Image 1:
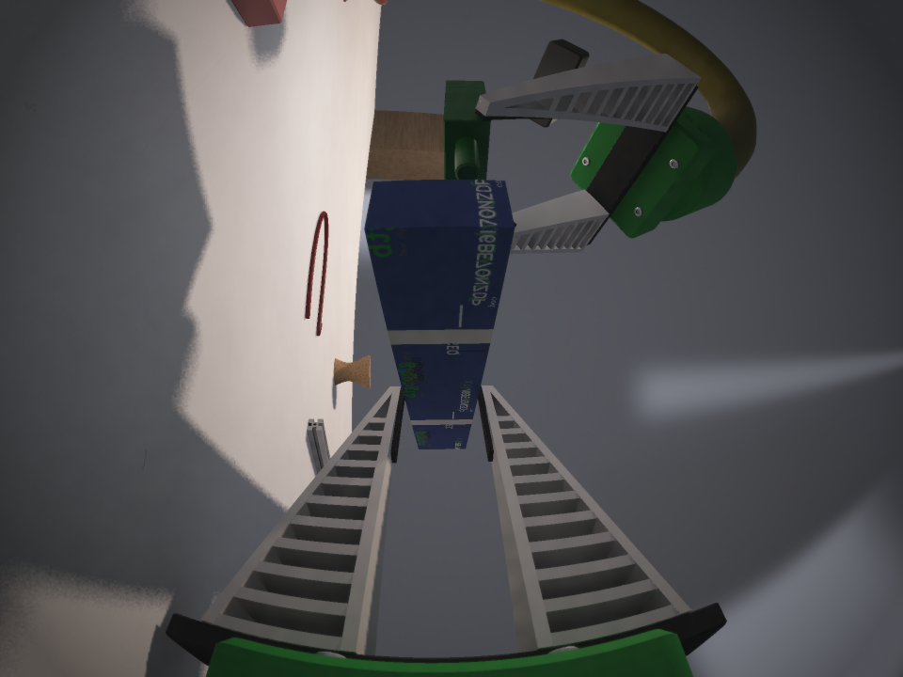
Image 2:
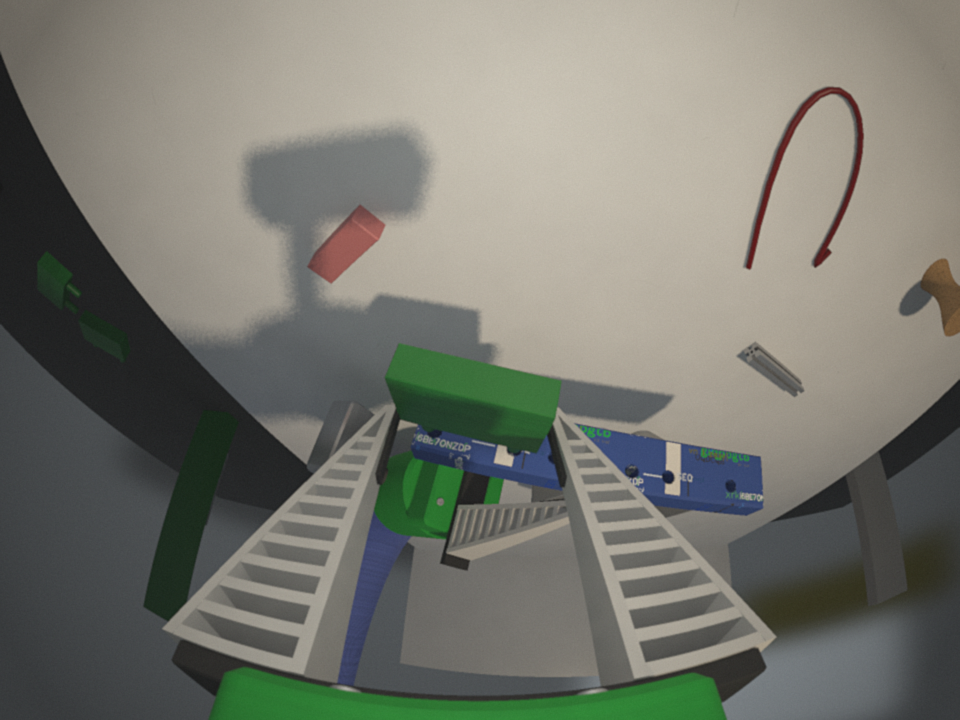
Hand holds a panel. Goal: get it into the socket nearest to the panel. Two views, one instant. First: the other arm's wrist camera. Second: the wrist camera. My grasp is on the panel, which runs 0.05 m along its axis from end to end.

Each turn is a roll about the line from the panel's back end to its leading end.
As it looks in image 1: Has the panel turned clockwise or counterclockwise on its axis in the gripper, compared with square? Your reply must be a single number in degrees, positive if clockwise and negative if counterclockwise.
-14

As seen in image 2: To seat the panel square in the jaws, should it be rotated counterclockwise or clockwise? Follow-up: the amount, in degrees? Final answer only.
14 degrees counterclockwise

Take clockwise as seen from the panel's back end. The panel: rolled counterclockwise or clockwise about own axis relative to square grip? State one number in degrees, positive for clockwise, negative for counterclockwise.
14
